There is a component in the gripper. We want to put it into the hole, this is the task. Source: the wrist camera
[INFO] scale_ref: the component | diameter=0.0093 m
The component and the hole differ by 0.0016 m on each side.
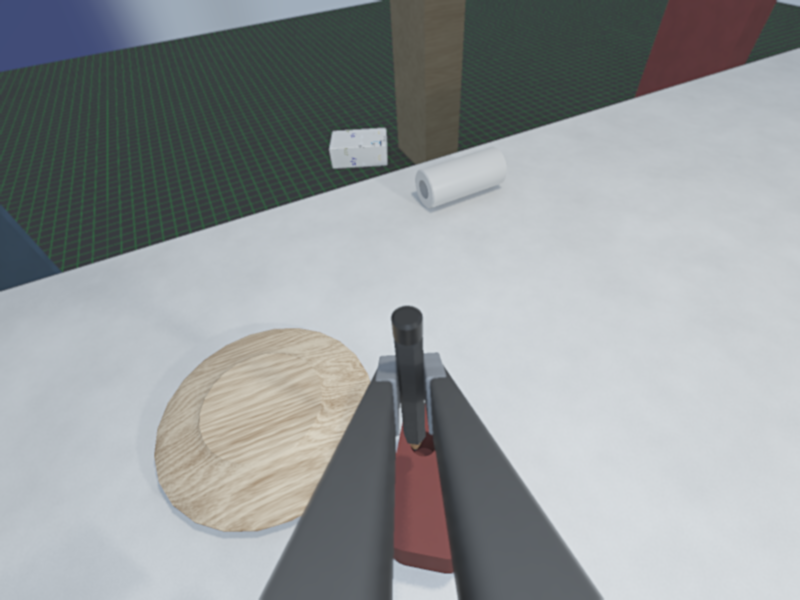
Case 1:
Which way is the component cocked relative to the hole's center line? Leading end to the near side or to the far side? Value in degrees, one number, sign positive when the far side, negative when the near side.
0
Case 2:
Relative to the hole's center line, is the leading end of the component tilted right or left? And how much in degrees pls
0 degrees
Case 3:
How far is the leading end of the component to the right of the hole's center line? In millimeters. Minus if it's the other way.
-3.9
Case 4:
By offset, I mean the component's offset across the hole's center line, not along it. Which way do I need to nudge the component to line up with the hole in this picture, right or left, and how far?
Right, 3.9 mm
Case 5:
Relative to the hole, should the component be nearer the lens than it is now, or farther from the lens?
Farther
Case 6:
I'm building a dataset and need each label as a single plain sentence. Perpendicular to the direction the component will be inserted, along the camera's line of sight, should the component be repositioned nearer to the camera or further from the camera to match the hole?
It should be repositioned further from the camera.
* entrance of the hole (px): (423, 443)
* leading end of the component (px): (415, 449)
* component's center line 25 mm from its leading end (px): (413, 424)
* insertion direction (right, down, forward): [0.05, 0.67, 0.74]
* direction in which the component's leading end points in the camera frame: [0.05, 0.67, 0.74]
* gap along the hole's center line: 9.9 mm
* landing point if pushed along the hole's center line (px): (415, 458)
